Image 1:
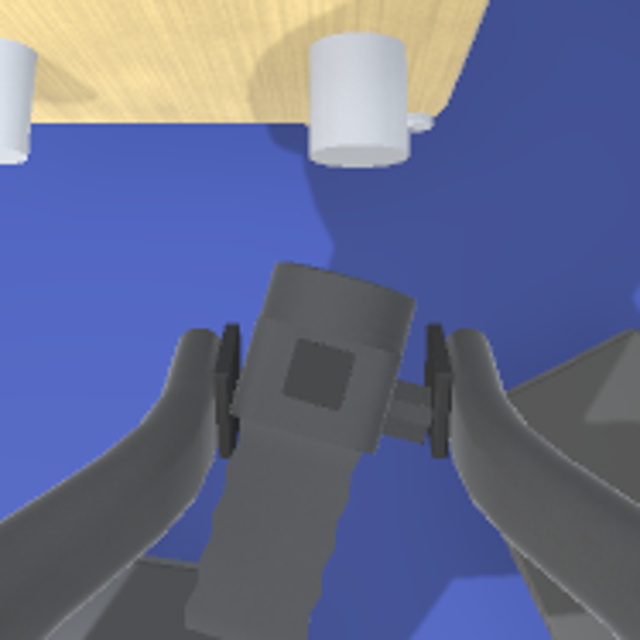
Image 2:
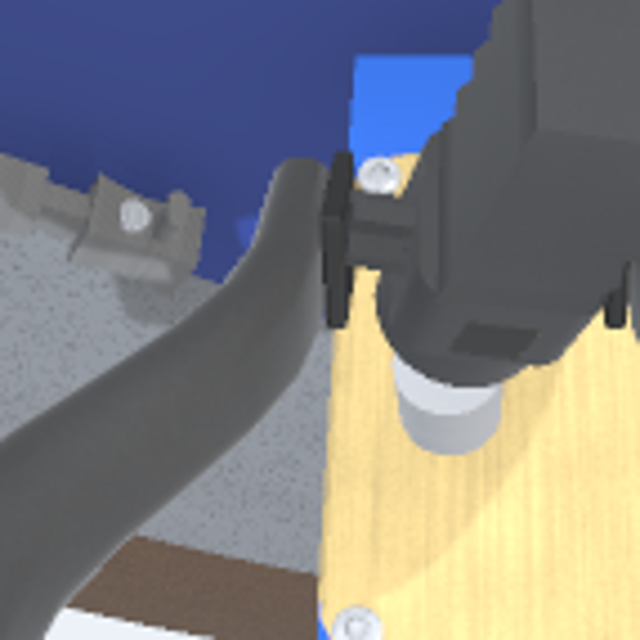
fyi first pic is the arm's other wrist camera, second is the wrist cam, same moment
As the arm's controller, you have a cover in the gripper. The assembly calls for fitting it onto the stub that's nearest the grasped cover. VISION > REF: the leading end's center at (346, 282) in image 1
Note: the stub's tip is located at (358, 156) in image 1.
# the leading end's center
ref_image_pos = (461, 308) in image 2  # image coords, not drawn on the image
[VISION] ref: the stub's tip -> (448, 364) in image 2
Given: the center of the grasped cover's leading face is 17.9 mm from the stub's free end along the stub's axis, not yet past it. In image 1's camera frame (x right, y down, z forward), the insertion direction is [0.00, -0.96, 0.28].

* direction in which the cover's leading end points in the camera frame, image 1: [0.27, -0.93, 0.27]
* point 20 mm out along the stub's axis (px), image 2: (444, 295)
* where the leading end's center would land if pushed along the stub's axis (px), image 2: (462, 368)
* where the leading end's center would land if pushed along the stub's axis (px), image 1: (345, 155)
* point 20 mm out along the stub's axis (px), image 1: (359, 297)
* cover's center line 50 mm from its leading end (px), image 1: (247, 623)
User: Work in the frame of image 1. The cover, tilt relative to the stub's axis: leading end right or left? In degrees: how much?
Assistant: right, 16 deg
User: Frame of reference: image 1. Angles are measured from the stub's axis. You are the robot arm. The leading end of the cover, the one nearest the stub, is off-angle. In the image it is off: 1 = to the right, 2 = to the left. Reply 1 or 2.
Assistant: 1
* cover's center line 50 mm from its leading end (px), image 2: (616, 50)
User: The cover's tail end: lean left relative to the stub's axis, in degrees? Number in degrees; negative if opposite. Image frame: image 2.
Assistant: -16
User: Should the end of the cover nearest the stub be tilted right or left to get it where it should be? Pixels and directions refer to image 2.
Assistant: right
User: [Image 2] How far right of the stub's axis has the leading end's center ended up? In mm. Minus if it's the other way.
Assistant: 1.8
